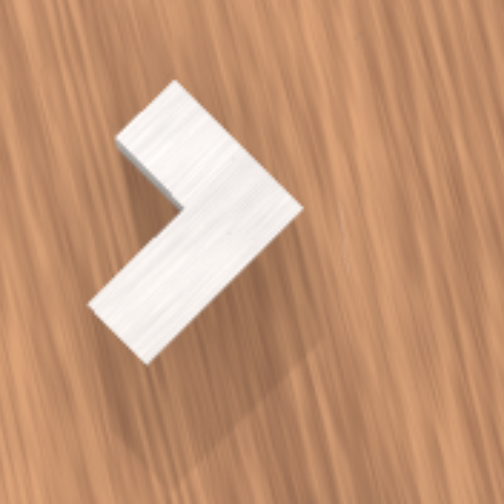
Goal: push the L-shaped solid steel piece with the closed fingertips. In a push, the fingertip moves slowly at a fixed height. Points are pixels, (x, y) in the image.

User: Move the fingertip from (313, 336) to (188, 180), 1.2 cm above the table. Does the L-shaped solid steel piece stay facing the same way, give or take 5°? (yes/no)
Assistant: no
